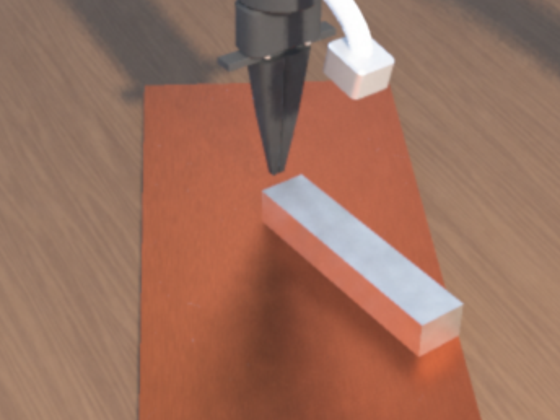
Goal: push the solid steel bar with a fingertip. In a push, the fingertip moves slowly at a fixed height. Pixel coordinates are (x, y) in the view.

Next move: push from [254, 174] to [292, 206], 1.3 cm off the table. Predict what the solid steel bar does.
It slides along with almost no turn.
